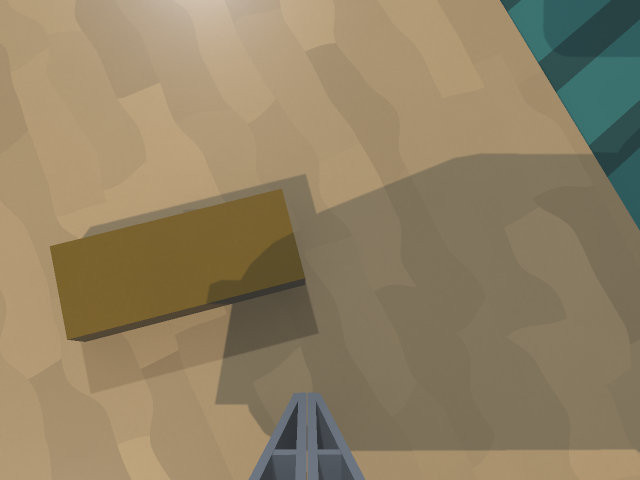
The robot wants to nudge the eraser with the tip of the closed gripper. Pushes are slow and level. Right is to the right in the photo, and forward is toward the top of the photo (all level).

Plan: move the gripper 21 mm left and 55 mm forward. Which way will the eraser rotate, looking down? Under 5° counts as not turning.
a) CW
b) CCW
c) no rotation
b

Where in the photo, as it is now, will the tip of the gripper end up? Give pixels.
[215, 173]

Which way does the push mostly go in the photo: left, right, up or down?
up

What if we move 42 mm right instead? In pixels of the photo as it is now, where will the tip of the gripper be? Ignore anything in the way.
[506, 423]

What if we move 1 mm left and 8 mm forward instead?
[302, 385]
